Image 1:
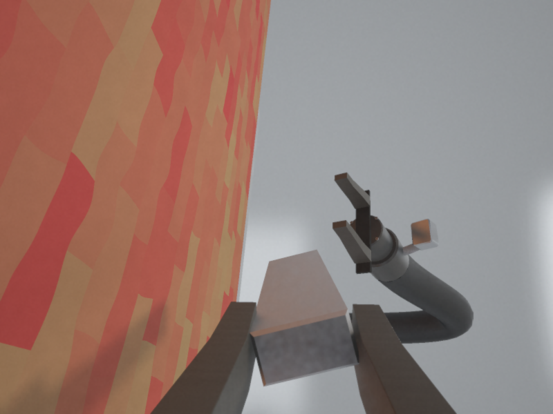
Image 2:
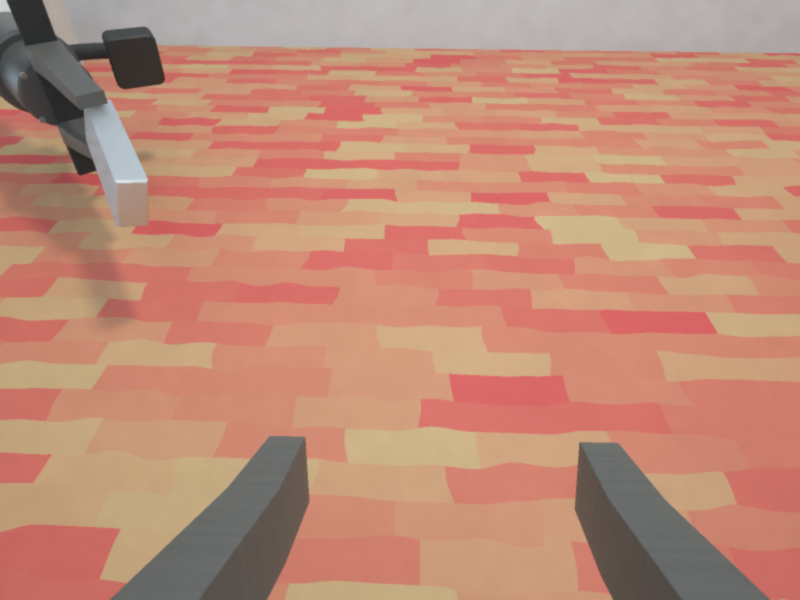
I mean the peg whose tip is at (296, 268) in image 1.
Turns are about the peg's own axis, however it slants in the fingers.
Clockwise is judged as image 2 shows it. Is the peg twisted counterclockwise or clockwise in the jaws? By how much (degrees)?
Clockwise, 14 degrees
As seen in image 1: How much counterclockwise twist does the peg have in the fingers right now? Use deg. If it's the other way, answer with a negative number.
14
